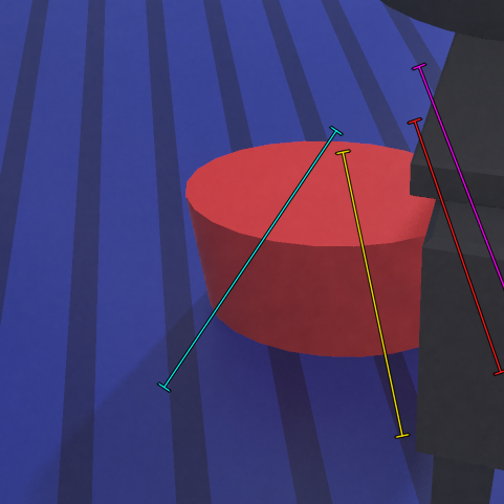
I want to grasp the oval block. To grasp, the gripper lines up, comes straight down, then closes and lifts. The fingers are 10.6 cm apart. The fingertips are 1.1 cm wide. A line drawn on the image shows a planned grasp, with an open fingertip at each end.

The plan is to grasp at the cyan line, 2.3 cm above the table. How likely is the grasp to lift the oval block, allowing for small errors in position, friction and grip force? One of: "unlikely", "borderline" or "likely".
likely
